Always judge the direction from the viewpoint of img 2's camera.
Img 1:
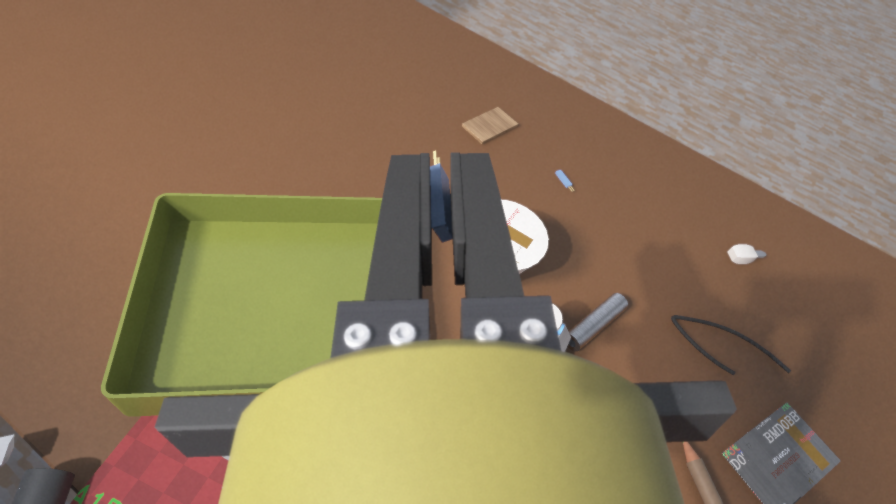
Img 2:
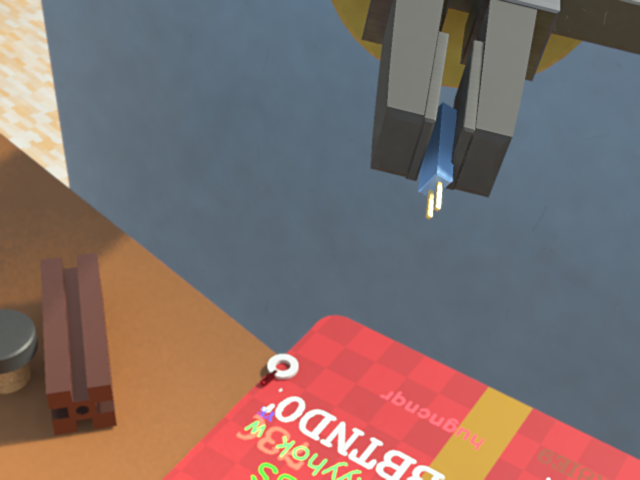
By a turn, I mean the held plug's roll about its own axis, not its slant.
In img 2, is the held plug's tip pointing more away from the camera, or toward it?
toward
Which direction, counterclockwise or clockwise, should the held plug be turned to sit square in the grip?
counterclockwise
